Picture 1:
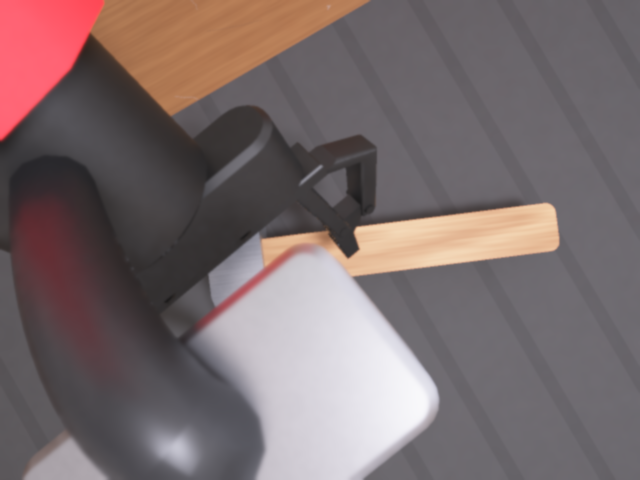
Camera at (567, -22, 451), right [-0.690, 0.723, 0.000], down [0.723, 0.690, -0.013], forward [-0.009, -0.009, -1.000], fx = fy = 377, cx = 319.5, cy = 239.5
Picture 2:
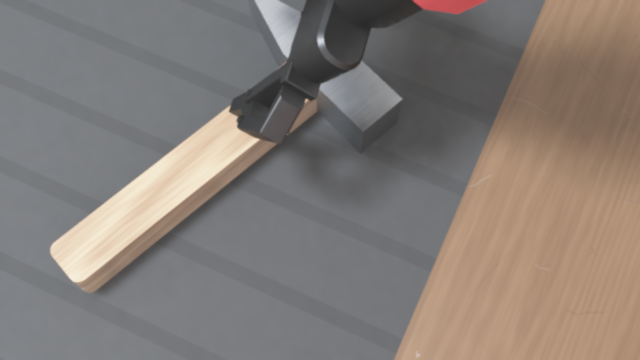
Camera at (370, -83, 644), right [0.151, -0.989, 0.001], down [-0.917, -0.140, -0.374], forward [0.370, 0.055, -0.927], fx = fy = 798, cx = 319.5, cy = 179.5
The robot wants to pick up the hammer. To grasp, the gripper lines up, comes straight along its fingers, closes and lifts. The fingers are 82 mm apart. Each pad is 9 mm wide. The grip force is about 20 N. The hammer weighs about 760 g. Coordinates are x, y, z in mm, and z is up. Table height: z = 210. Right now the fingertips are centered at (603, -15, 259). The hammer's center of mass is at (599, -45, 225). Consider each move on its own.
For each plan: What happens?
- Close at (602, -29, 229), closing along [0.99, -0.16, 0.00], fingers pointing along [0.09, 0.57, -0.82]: A finger hits the hammer on the way in.
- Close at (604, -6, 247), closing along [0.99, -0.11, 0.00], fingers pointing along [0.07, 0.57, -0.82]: The fingers miss it, and close on air.
